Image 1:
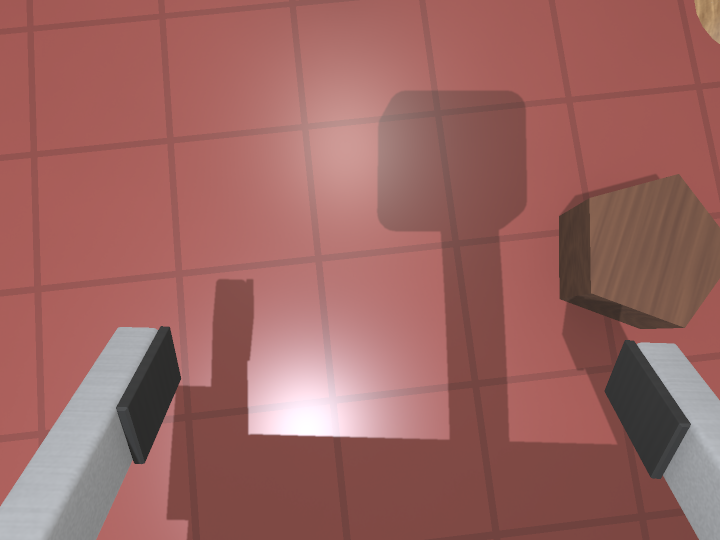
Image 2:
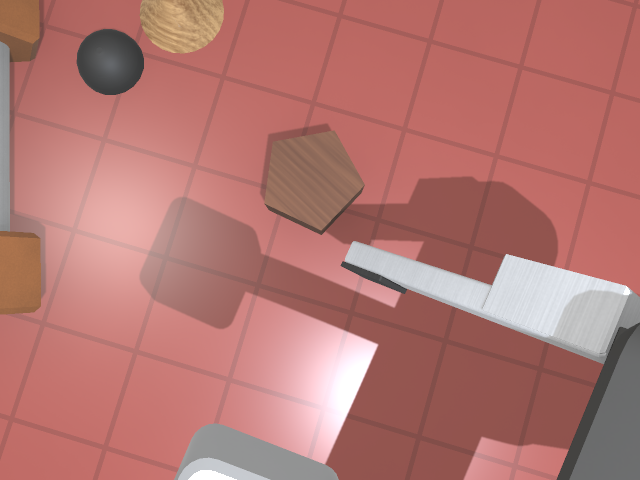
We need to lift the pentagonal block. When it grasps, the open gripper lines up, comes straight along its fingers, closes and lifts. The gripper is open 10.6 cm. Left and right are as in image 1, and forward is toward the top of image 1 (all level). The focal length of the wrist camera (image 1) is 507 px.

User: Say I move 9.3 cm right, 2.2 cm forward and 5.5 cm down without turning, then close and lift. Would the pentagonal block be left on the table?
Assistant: No.

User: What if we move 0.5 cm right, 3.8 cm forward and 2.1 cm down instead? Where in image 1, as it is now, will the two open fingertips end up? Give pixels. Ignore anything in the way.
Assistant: [225, 219] and [586, 230]

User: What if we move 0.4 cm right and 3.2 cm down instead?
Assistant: [227, 349] and [573, 359]

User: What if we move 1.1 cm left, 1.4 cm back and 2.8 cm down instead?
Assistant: [168, 396] and [529, 407]

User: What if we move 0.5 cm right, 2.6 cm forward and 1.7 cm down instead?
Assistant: [219, 256] and [593, 268]
